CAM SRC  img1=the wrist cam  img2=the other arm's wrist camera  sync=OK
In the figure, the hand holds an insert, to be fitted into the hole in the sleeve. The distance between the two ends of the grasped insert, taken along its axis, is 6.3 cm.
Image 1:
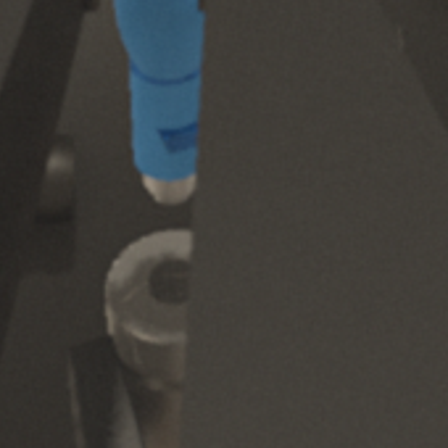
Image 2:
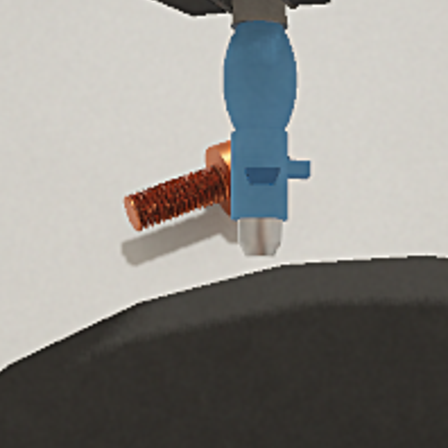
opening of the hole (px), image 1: [174, 281]
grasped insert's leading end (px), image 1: [171, 191]
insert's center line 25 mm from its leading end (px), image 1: [167, 24]
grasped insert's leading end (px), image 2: [259, 256]
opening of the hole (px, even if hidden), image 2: [259, 352]
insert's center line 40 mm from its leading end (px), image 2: [259, 14]
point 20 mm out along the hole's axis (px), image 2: [259, 227]
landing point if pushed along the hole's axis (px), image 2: [259, 352]
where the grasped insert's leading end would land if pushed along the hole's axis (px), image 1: [174, 281]
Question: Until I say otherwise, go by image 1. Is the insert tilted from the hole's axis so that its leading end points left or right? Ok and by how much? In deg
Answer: left, 0.2°
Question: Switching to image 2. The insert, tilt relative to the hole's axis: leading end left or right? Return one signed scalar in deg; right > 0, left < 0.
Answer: -0.2
